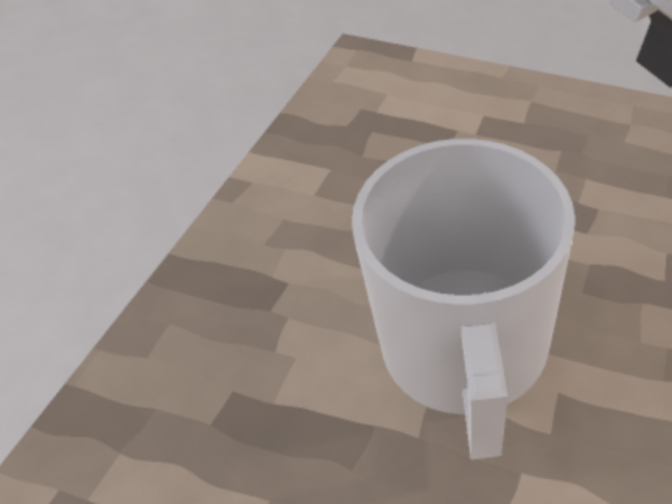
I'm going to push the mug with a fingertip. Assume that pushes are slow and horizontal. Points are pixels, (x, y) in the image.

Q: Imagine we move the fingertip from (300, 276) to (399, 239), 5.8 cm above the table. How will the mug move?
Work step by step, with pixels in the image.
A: In the image, it goes mostly right.
The center of mass is at (466, 302). Projected to the push's height, it's at (466, 273).
The push's line passes above the center of mass.
Pushing right, above the center of mass, turns it clockwise.
Answer: It slides, and turns clockwise by about 30° (seen from above).
